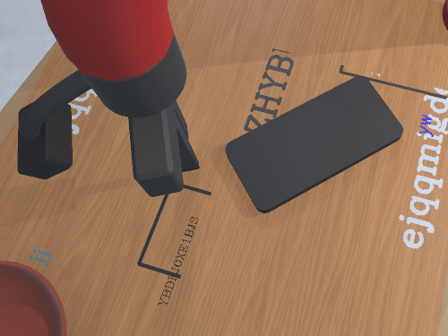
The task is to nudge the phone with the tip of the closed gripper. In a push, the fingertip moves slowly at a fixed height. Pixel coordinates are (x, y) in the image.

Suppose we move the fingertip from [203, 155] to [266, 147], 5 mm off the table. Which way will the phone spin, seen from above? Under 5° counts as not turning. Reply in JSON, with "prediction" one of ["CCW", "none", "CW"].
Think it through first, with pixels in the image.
In the image, it goes mostly right.
The center of mass is at [314, 141].
The push's line passes through the center of mass.
Pushing right, through the center of mass, slides it with almost no turn.
Answer: {"prediction": "none"}
